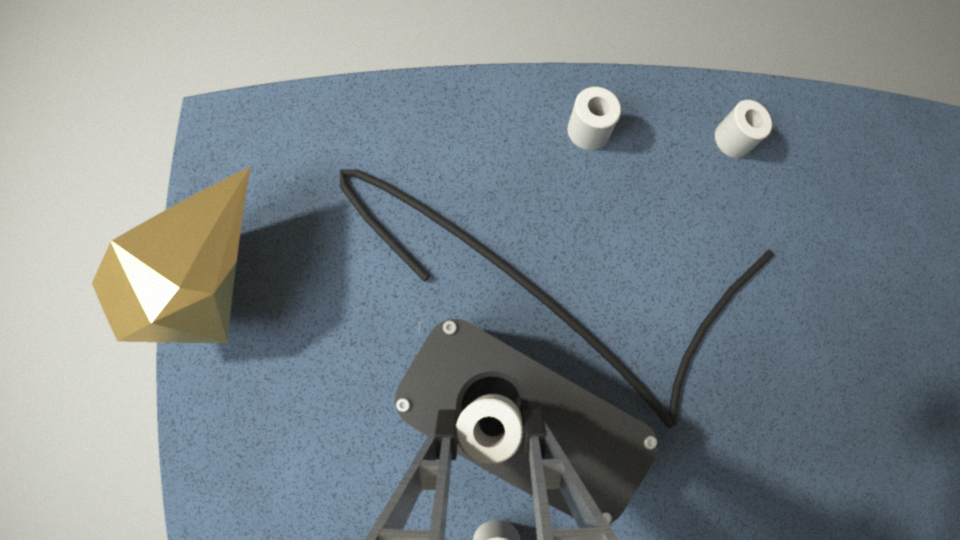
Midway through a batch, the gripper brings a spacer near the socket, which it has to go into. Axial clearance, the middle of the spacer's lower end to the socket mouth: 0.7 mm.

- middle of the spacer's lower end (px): [493, 422]
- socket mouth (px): [492, 407]
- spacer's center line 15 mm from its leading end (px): [491, 427]
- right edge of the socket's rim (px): [523, 406]
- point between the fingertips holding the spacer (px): [490, 421]
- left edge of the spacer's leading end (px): [464, 422]
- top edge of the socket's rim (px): [492, 376]
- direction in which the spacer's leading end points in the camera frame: [0.07, 0.18, 0.98]
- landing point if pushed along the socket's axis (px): [493, 422]

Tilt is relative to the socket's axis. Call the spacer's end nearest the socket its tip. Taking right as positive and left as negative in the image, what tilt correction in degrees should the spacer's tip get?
-3°

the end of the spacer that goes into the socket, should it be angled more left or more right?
left

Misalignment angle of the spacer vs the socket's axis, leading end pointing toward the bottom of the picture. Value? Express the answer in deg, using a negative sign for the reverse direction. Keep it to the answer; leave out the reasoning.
0

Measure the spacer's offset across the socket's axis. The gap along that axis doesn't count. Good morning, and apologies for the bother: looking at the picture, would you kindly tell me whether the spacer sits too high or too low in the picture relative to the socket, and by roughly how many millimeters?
Too low, by 6 mm

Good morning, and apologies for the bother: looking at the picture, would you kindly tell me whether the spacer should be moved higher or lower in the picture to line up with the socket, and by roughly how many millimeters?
Higher, by 6 mm
